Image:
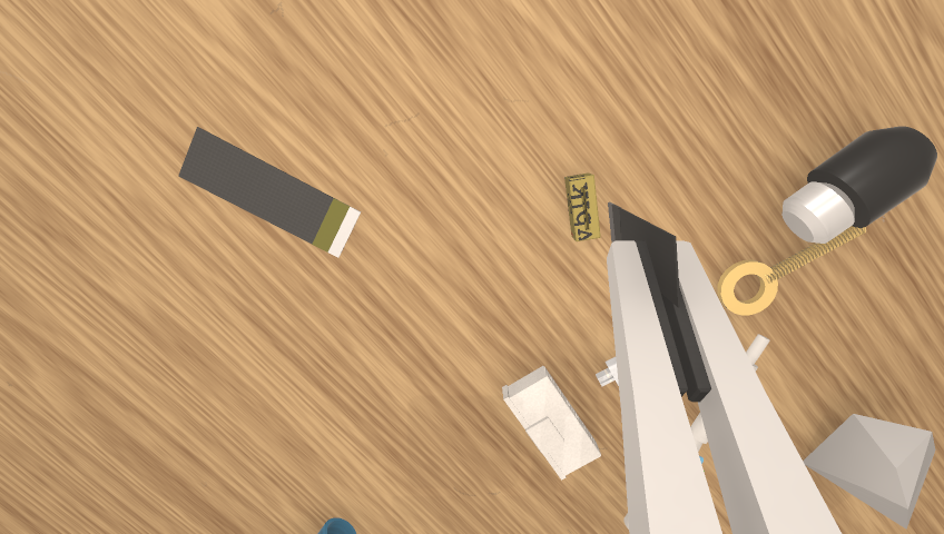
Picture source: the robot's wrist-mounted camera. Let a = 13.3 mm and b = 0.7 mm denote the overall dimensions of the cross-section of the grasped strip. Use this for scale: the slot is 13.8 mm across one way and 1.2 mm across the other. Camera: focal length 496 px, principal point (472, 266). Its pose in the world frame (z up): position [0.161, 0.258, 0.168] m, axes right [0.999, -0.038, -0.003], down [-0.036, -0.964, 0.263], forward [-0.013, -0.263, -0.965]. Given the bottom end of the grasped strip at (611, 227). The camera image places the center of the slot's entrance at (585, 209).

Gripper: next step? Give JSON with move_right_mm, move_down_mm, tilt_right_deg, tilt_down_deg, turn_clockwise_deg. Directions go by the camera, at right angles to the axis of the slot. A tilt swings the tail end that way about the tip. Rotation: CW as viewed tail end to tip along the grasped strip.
{"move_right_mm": 0.0, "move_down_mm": 0.0, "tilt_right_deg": 0, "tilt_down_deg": 0, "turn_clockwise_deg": 0}

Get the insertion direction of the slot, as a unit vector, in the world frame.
[0.00, 0.00, -1.00]

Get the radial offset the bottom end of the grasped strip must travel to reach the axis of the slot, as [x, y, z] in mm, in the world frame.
[0.0, 0.0, 0.0]

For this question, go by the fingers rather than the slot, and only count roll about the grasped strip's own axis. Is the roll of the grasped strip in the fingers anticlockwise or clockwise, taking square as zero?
Anticlockwise

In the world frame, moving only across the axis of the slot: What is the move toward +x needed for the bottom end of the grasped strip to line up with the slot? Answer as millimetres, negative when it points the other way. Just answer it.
0.0

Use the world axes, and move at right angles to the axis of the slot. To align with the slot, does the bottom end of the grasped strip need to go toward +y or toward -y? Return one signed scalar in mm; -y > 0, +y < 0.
0.0

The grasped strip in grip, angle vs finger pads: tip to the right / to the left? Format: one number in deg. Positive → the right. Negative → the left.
0
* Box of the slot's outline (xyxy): [581, 187, 589, 230]
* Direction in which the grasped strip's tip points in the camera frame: [0.00, -0.26, 0.96]
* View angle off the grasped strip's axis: 19°
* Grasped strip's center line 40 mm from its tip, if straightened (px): (669, 267)
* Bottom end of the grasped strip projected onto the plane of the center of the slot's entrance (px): (585, 209)
